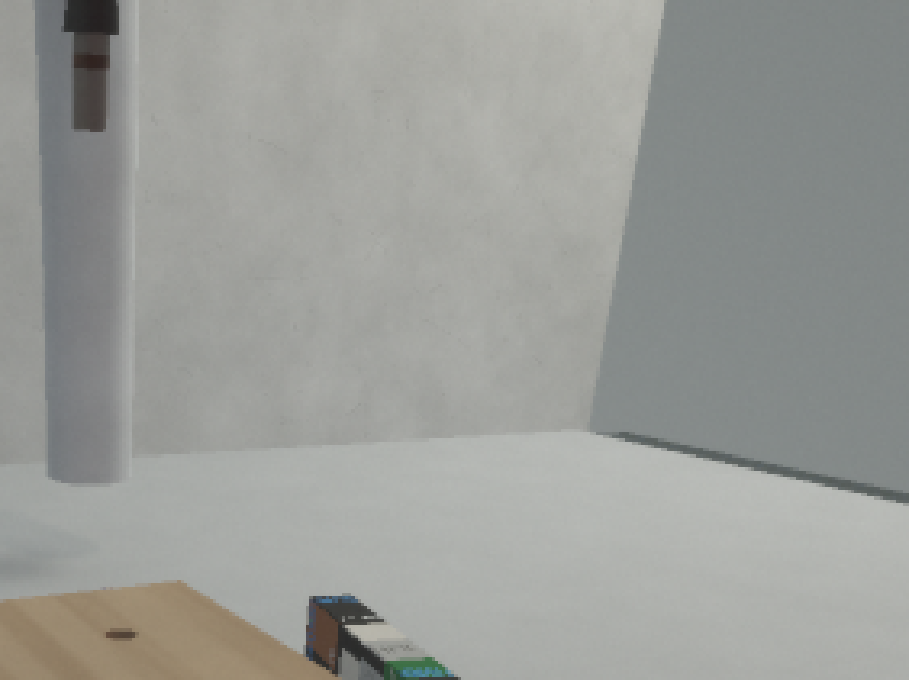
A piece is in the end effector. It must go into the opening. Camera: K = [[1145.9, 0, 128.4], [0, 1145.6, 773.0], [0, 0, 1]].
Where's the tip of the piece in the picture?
[89, 129]
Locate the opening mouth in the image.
[121, 634]
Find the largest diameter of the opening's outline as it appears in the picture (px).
33
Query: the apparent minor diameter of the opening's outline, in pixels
11
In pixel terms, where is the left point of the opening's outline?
[104, 634]
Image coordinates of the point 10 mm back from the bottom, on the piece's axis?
[91, 43]
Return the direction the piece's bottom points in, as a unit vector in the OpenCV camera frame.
[-0.05, 0.83, 0.55]
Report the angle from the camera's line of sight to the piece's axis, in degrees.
86
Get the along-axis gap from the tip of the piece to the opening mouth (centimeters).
6.9
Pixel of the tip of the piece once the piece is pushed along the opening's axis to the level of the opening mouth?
[90, 617]
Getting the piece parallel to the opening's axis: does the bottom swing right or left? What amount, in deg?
2° right
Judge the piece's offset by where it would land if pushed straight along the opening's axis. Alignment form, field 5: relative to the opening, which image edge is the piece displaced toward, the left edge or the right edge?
Left edge
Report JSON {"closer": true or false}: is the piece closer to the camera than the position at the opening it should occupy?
{"closer": false}
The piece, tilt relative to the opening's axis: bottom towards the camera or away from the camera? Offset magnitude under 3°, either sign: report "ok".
away
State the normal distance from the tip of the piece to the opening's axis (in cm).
1.0
